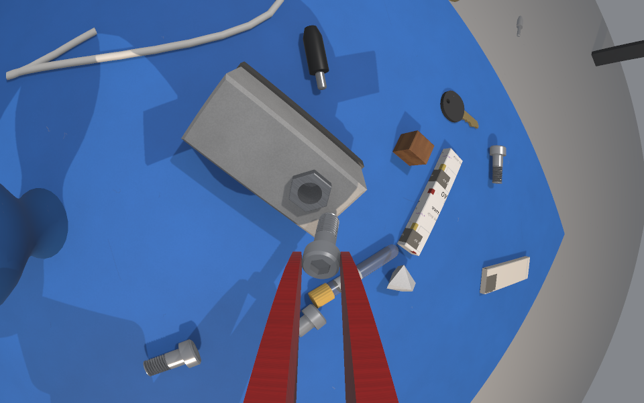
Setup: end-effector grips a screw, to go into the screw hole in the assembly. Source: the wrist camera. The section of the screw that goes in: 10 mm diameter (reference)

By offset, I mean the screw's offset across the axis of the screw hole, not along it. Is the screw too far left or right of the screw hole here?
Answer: right
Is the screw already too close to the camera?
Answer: No
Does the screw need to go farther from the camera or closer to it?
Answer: Closer to the camera, by 14.3 mm.
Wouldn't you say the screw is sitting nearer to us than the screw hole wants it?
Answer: No
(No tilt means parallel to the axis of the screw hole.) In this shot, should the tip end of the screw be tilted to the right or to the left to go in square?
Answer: It should be tilted to the left.
